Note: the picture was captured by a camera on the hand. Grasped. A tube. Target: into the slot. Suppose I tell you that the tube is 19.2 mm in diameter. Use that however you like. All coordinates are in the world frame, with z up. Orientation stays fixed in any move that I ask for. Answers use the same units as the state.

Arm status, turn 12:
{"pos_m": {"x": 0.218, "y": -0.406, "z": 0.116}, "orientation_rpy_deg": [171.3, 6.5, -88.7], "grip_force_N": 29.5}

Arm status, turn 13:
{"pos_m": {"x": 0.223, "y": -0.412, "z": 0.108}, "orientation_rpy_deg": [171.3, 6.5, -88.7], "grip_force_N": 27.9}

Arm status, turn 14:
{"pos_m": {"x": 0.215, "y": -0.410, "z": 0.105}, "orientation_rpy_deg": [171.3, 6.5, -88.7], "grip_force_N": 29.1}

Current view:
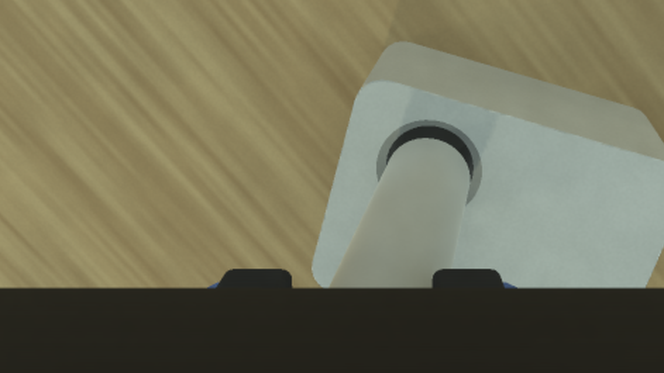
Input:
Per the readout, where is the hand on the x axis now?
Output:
0.215
